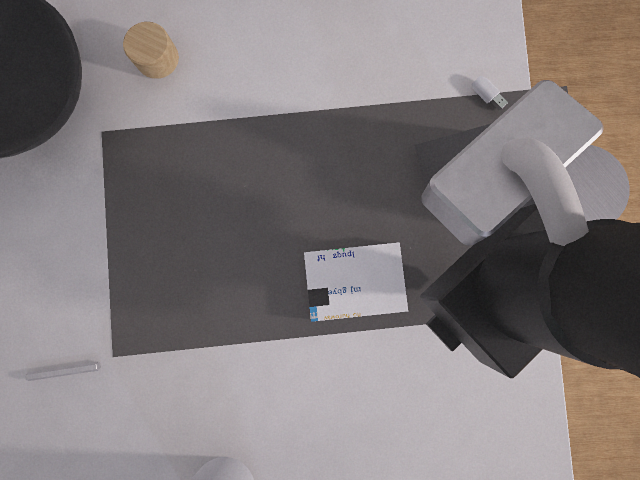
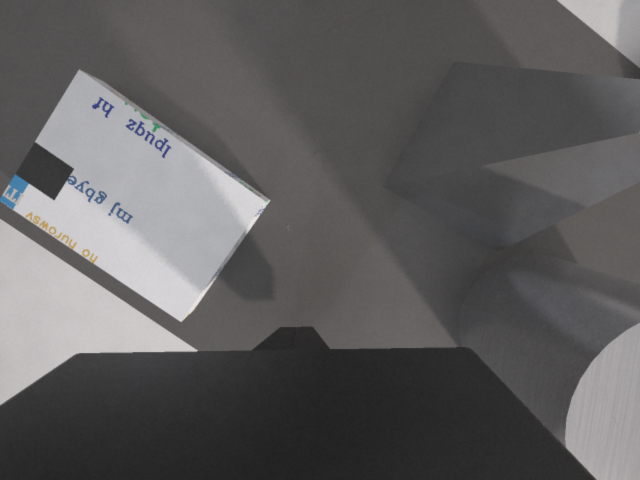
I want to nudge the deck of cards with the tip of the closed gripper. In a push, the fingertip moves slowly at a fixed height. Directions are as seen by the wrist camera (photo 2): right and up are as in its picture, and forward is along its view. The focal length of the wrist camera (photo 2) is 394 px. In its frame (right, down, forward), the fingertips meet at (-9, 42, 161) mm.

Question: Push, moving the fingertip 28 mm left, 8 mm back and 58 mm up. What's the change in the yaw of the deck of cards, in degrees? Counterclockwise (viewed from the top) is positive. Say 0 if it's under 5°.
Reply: 22
